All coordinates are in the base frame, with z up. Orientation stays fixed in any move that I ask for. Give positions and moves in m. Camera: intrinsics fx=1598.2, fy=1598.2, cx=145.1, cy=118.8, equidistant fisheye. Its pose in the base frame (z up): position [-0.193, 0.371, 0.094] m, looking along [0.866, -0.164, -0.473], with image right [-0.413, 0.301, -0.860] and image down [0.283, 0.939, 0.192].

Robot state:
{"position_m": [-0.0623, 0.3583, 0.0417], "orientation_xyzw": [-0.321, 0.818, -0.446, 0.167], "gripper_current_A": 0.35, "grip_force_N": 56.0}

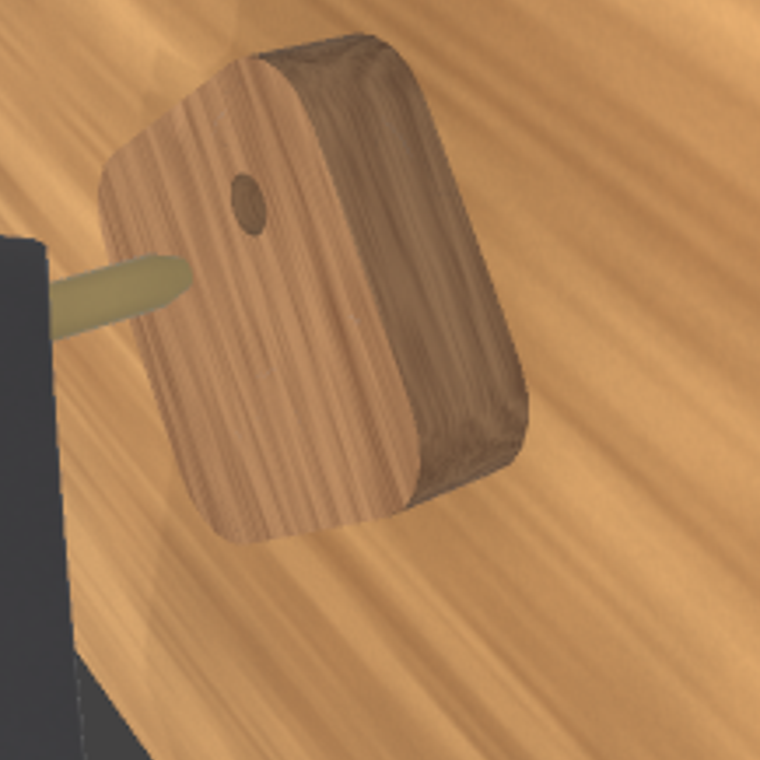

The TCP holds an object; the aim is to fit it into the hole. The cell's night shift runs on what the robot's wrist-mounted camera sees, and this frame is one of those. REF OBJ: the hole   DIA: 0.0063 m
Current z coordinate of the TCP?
0.0417
